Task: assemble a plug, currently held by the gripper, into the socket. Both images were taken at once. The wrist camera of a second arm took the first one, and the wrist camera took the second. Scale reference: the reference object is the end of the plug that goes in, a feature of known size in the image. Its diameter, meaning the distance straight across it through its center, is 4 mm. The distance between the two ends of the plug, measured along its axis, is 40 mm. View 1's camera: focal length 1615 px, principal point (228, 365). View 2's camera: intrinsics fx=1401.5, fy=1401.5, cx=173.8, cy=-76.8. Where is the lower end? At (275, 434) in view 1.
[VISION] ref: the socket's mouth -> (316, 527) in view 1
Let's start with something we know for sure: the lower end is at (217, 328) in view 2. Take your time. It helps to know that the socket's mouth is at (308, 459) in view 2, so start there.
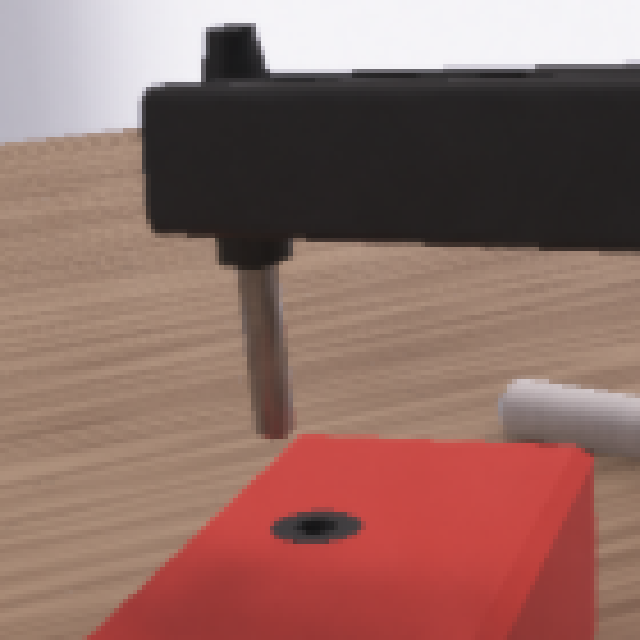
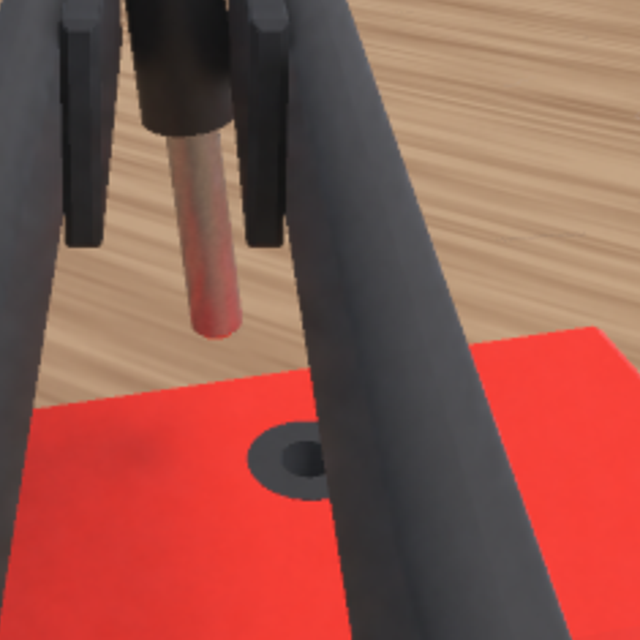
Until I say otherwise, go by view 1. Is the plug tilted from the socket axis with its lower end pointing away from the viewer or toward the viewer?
Away

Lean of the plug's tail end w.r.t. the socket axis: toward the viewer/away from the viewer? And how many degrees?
4.6° toward

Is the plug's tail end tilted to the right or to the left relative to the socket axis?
Left

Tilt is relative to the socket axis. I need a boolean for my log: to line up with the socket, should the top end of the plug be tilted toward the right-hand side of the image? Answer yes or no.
yes

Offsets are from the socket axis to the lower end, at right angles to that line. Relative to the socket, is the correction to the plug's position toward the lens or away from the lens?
Away from the lens

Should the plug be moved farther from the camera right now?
Yes
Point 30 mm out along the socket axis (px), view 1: (299, 240)
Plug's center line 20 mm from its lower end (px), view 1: (253, 237)
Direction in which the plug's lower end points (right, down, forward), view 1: [0.11, 0.94, 0.33]
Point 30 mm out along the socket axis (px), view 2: (306, 110)
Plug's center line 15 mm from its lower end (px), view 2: (194, 152)
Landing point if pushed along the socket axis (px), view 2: (221, 462)
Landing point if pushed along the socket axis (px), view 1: (283, 549)
